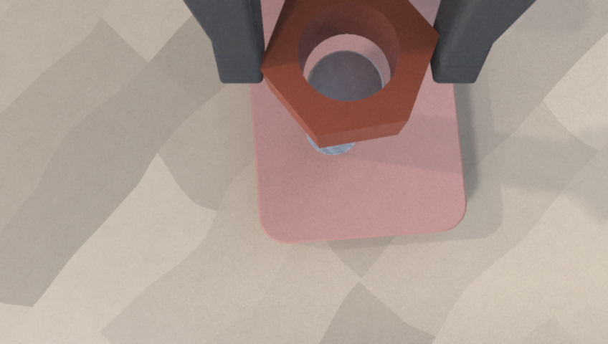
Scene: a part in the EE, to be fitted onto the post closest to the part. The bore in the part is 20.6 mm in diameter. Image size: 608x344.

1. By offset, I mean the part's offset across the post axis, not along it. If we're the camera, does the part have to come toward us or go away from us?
toward us

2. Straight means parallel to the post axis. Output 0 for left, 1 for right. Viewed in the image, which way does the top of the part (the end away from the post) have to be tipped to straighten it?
1
